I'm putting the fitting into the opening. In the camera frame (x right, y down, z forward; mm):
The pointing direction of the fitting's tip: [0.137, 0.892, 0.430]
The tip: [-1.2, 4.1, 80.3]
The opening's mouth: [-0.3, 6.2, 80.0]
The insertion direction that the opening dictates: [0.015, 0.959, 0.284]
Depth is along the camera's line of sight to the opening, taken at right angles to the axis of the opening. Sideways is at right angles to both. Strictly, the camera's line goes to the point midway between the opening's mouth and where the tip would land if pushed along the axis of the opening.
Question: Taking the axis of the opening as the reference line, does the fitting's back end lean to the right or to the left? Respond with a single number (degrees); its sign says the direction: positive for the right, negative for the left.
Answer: -7

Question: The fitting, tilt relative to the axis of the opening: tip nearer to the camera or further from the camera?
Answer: Further

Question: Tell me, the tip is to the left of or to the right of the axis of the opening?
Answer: Left

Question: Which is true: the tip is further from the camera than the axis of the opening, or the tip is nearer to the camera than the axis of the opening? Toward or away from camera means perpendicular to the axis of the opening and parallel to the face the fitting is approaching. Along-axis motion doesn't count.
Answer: Further
